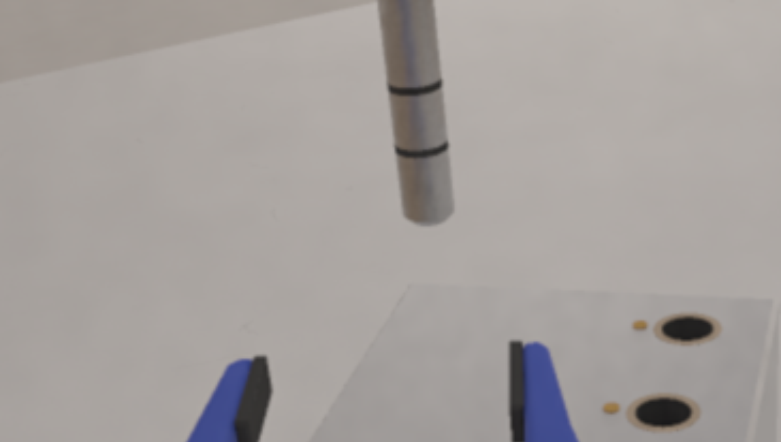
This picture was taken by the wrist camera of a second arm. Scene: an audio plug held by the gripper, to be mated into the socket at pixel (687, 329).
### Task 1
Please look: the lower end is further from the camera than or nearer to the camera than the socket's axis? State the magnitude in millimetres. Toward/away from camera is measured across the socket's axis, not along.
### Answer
5 mm nearer
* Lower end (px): (429, 218)
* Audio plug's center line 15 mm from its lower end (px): (416, 99)
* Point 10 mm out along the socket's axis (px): (686, 259)
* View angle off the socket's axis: 62°
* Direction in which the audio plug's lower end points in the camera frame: [0.06, 0.85, 0.52]
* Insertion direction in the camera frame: [0.06, 0.85, 0.52]
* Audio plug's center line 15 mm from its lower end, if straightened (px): (416, 99)
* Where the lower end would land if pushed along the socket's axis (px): (445, 363)
